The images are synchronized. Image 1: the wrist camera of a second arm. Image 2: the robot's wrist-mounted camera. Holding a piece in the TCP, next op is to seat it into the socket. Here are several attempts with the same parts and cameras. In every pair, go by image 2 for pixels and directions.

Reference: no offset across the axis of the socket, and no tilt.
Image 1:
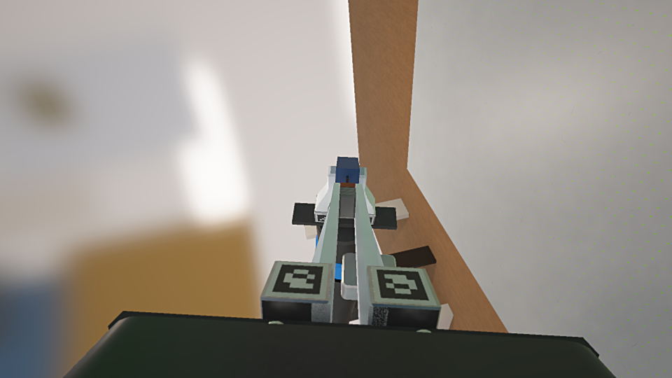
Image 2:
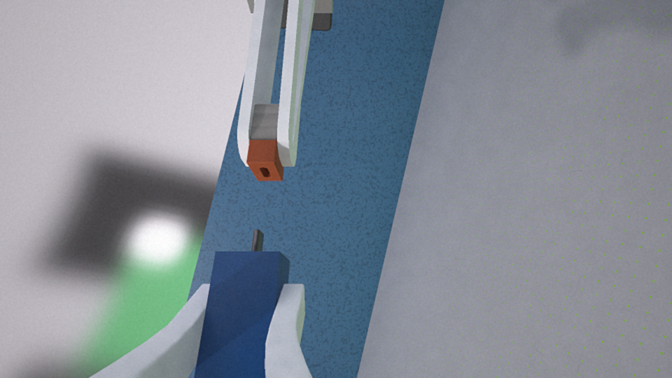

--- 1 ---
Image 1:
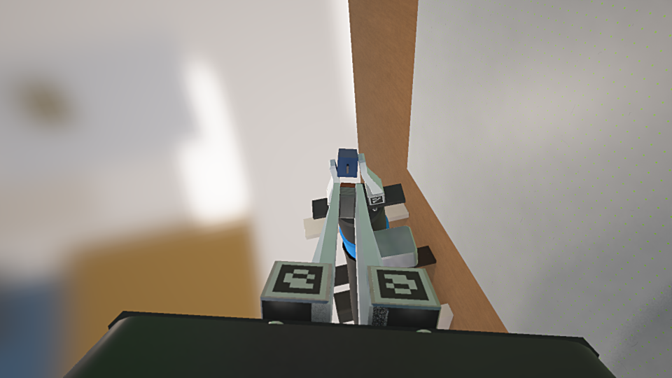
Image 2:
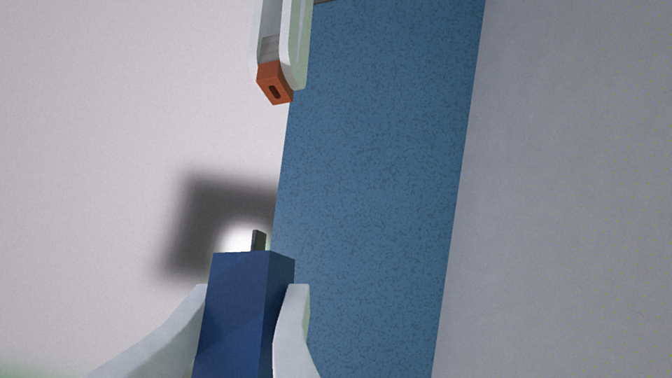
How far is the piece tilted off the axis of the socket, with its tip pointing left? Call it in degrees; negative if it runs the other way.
-0.2

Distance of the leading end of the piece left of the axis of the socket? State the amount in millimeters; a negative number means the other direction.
-0.1

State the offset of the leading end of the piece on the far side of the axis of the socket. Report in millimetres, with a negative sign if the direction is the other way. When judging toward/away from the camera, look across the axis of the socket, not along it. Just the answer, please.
-0.2

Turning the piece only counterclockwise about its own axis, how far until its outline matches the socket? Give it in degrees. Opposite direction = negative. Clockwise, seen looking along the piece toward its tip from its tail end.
0.0

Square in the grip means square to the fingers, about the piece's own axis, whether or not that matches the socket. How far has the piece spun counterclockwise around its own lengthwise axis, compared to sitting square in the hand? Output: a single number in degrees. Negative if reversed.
+14.6

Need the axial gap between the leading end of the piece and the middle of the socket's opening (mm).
55.4 mm

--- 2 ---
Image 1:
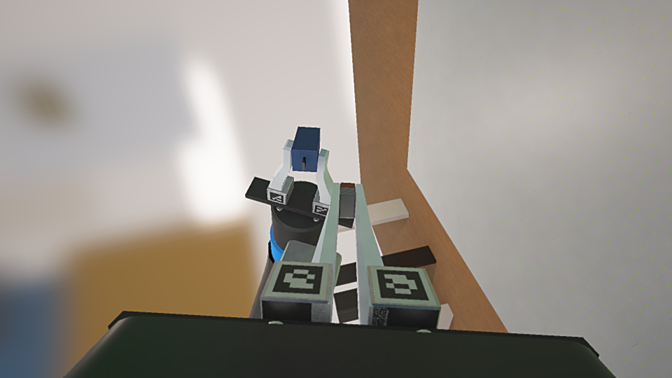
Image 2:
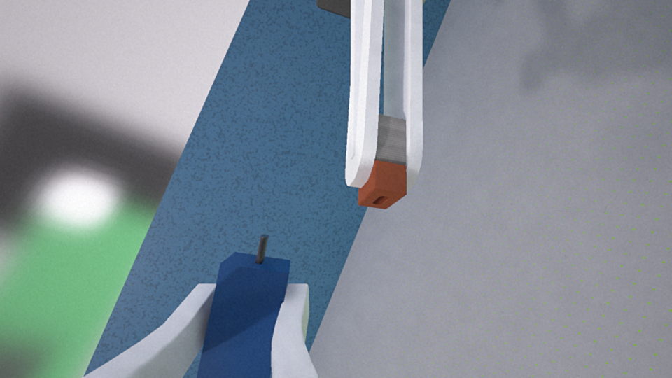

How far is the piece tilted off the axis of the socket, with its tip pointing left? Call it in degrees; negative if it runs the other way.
-4.0

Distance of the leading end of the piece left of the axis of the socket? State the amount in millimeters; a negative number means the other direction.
+31.5

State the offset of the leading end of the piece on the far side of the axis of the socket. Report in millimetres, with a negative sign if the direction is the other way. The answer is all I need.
+8.7

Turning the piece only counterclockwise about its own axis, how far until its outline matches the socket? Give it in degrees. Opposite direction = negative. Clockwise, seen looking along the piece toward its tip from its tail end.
-1.5

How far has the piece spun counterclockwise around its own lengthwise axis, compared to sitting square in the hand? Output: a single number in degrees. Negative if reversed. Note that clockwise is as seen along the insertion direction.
-8.7

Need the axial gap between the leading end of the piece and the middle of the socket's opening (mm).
11.3 mm
